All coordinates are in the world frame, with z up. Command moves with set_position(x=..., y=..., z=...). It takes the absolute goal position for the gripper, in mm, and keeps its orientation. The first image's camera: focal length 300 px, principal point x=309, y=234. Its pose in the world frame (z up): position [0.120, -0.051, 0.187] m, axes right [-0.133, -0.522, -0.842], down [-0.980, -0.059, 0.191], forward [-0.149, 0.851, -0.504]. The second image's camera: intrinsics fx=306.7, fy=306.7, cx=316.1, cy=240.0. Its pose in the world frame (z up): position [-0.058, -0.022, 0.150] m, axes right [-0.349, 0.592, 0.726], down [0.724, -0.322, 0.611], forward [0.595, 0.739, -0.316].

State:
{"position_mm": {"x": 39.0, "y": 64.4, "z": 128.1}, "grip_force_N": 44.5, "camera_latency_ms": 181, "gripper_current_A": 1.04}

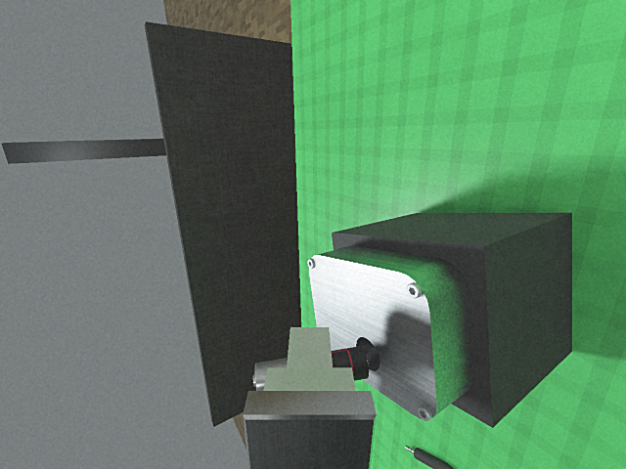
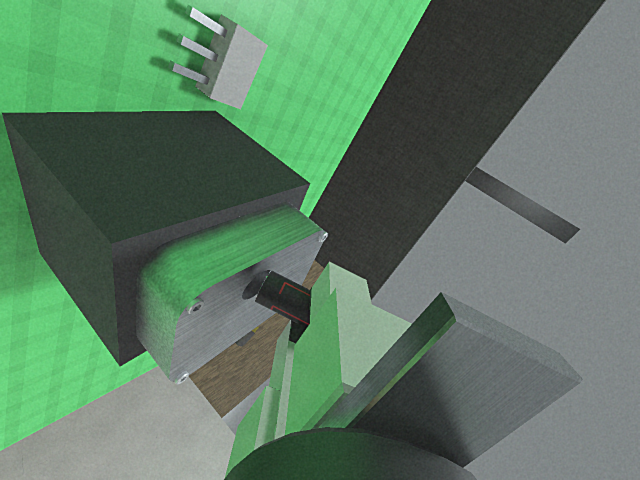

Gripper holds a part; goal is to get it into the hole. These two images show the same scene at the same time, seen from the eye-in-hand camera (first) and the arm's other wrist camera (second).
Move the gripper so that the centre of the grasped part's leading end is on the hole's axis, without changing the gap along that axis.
set_position(x=41.7, y=64.8, z=128.1)
